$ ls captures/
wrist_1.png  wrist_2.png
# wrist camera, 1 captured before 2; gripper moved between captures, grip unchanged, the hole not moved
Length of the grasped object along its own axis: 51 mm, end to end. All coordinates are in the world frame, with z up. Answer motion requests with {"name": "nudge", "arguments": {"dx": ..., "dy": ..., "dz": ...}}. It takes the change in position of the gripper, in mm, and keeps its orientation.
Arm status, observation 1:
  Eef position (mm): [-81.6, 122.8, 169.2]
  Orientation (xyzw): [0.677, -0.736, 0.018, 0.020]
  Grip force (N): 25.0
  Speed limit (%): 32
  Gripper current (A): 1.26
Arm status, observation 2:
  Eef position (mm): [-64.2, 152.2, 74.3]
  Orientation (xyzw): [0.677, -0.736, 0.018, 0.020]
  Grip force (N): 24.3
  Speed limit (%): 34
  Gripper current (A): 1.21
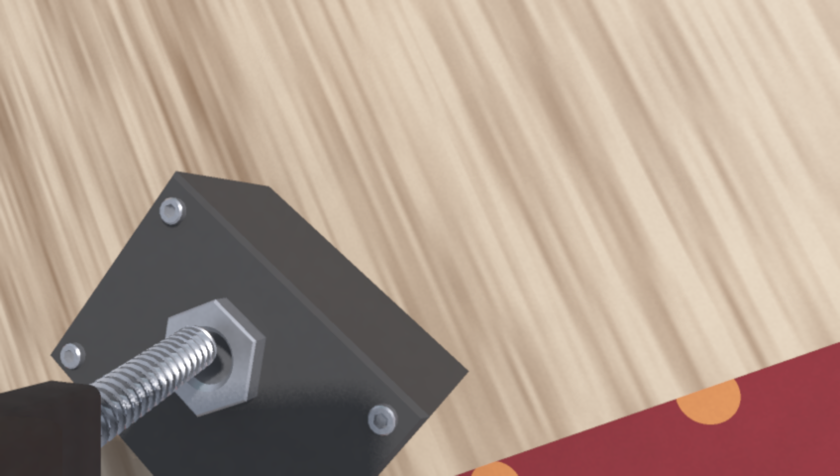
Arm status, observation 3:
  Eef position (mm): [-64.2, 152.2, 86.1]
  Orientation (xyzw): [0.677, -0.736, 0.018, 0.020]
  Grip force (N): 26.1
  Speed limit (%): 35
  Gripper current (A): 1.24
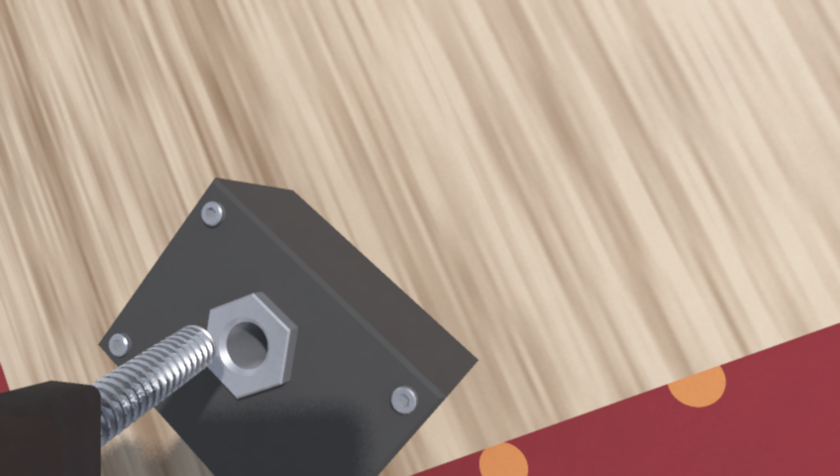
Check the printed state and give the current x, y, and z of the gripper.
[-64.2, 152.2, 86.1]

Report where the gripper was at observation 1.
[-81.6, 122.8, 169.2]

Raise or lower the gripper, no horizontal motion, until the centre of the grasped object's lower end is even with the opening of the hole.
{"name": "nudge", "arguments": {"dx": 0.0, "dy": 0.0, "dz": -15.0}}
